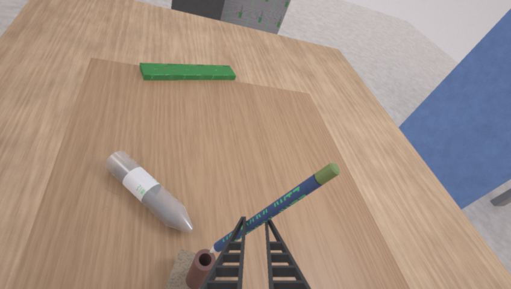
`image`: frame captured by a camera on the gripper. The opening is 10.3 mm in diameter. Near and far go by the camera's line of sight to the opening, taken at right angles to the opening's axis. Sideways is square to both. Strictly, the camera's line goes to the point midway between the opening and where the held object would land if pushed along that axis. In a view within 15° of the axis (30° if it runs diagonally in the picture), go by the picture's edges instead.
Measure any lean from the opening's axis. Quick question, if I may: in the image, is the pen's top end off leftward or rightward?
It is off 17.6° rightward.

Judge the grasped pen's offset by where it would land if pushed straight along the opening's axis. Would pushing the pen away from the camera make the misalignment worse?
No

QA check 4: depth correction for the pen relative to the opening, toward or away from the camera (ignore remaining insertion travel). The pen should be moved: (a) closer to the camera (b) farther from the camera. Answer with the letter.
b

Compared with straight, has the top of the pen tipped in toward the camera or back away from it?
It has tipped 7.5 degrees back away from the camera.
